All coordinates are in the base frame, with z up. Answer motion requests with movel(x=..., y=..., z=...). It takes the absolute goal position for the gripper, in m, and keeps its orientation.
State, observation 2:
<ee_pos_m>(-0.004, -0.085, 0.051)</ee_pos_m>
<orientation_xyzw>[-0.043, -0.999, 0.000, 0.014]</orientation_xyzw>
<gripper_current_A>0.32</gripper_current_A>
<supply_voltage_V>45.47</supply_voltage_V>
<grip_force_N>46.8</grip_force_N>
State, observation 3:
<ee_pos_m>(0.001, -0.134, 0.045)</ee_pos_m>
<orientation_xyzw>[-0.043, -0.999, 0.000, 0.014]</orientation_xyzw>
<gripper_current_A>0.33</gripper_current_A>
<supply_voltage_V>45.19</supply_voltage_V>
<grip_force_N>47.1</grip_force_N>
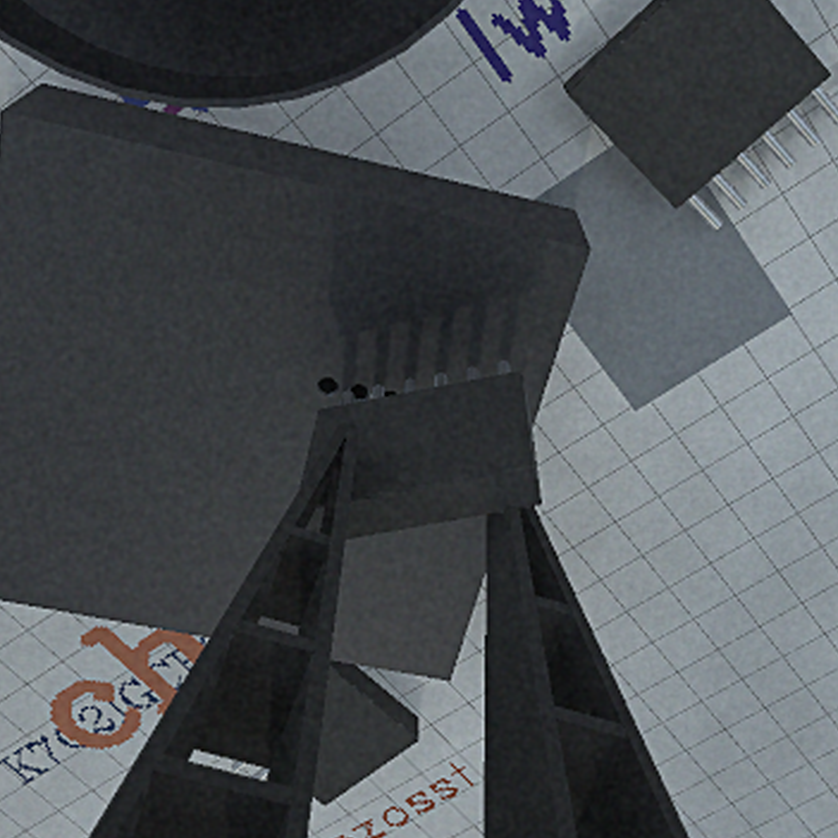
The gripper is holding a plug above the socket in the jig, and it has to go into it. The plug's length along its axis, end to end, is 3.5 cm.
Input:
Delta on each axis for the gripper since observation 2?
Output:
(0.005, -0.049, -0.006)
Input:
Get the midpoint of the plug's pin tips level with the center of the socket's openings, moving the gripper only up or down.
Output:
movel(x=0.001, y=-0.134, z=0.044)
